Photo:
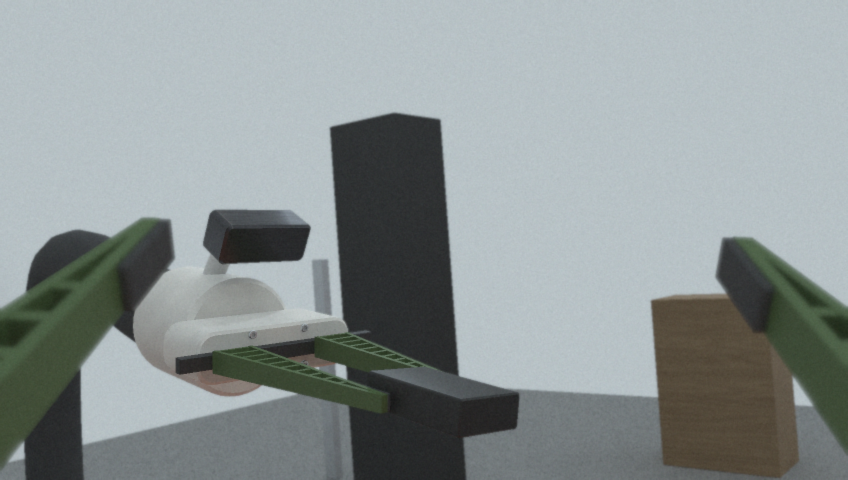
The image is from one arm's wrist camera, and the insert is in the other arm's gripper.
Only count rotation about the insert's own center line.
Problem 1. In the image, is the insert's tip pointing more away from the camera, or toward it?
toward
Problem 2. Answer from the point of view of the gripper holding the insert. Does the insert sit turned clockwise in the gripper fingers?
no
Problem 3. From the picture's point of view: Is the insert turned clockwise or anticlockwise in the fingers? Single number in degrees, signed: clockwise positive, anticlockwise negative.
5.0
